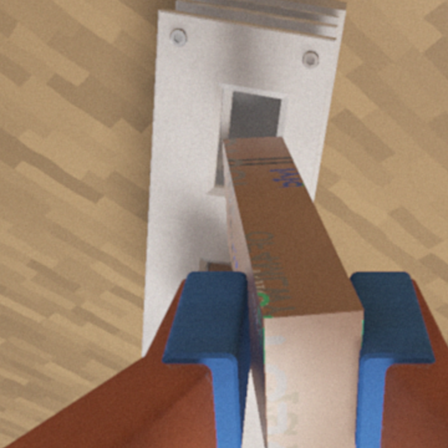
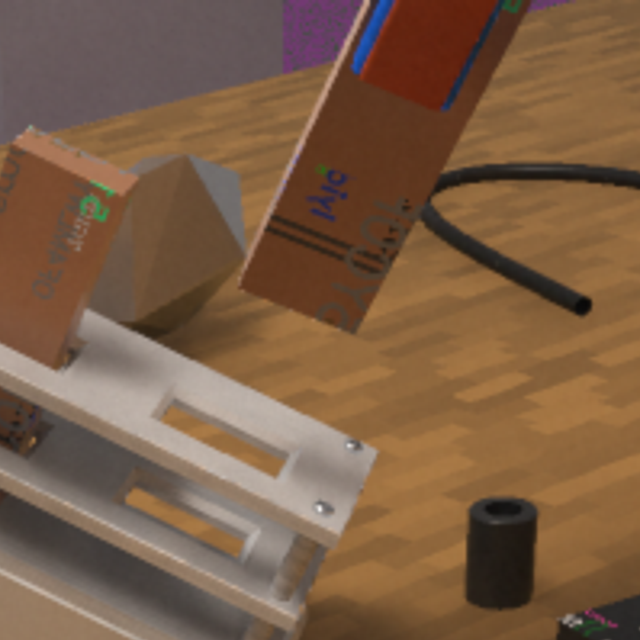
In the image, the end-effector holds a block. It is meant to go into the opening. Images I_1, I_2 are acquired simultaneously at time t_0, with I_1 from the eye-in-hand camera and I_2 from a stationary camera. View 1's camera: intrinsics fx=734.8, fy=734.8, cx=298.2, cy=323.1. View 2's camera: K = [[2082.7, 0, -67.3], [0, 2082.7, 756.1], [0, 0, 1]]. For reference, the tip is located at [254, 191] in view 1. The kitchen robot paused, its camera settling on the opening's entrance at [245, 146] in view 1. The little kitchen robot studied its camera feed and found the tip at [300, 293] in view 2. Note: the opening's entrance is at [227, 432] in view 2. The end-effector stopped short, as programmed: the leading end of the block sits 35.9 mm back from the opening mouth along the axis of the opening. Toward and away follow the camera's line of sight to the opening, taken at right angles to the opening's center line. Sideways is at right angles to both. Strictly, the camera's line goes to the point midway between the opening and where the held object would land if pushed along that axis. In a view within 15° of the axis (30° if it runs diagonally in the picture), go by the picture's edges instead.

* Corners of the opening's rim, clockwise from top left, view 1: [221, 90], [281, 100], [268, 198], [212, 189]
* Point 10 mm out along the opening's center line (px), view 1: [240, 157]
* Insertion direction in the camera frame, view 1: [0.06, -0.50, 0.86]
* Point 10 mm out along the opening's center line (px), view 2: [246, 391]
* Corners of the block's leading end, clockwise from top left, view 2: [248, 251], [363, 297], [354, 335], [236, 288]
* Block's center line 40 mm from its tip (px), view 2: [386, 120]
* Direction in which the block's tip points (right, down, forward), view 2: [-0.25, 0.61, 0.75]
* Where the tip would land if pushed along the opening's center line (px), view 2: [227, 446]
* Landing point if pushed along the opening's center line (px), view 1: [269, 144]
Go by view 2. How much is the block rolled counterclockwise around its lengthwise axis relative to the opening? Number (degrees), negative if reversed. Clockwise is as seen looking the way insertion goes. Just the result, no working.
+9
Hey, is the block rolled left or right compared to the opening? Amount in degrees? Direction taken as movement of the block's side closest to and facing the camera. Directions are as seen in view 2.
Right, 9°
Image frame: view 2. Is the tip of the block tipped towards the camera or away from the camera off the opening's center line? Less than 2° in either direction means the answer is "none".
Away
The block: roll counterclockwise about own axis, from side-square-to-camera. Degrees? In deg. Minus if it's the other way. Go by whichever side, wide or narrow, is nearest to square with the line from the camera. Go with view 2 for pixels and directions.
+6
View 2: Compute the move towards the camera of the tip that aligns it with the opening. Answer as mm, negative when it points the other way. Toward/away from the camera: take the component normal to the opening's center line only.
-6.3
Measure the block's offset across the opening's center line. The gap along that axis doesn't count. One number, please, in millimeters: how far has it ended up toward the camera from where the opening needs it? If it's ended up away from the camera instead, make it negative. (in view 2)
+6.3 mm
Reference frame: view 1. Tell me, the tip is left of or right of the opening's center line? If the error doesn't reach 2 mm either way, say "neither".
Right
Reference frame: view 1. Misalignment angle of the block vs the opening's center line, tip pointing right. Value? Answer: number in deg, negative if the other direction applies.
-12
